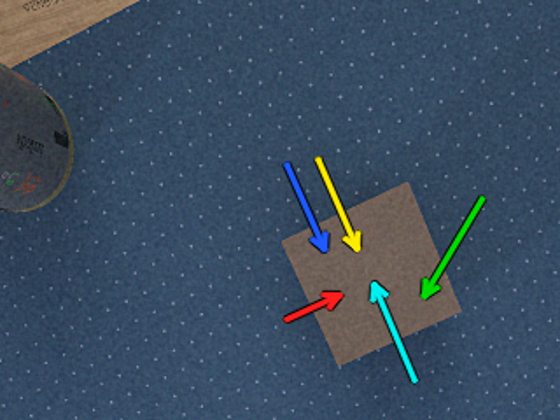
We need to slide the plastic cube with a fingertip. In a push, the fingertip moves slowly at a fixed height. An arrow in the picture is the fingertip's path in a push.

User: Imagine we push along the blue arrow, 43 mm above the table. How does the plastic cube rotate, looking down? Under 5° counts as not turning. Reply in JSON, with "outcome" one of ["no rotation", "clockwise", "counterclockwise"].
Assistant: {"outcome": "counterclockwise"}
